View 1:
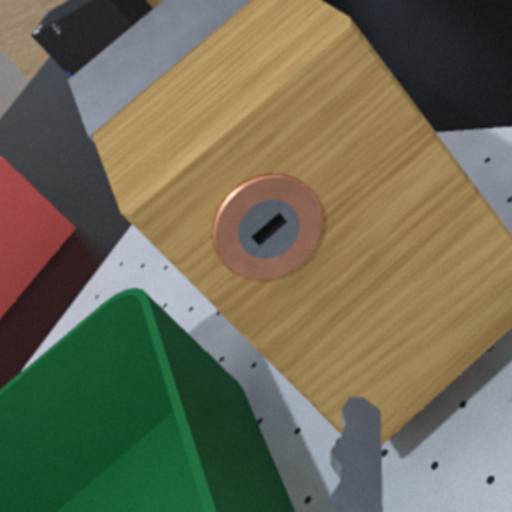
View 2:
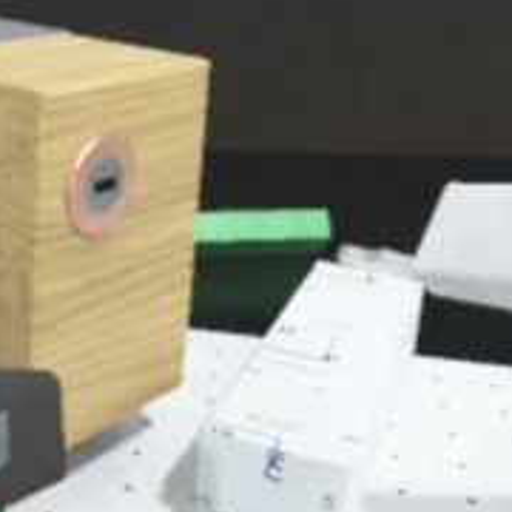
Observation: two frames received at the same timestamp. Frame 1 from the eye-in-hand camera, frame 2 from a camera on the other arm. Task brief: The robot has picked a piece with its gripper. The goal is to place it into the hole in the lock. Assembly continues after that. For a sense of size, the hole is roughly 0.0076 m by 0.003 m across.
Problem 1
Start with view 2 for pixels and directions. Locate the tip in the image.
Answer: (342, 255)
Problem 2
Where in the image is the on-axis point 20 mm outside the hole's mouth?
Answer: (179, 207)
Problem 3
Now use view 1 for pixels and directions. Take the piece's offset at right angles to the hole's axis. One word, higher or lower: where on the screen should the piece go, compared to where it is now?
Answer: higher
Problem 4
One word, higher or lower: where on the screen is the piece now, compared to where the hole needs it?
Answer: lower
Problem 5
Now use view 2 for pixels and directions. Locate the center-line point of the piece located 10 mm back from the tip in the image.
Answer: (384, 262)
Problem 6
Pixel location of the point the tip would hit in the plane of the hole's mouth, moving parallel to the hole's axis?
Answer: (93, 181)
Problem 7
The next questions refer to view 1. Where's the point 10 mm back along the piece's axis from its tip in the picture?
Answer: (355, 449)
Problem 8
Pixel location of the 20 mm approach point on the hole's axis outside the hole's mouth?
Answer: (300, 273)
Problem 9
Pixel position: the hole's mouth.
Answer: (269, 229)
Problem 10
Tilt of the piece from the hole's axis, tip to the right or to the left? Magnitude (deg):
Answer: right, 22 degrees
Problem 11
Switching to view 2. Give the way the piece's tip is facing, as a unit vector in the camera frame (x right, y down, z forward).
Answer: [-0.48, -0.08, 0.87]
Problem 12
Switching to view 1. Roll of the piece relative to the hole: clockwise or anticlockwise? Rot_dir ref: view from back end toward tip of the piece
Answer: clockwise
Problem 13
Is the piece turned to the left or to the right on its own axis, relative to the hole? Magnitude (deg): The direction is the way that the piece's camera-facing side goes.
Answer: right, 37 degrees
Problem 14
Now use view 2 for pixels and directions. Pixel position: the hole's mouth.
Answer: (104, 185)
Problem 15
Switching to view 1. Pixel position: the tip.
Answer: (356, 403)
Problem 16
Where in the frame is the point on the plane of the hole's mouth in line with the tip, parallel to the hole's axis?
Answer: (249, 236)
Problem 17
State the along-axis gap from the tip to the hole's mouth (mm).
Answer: 58.8 mm
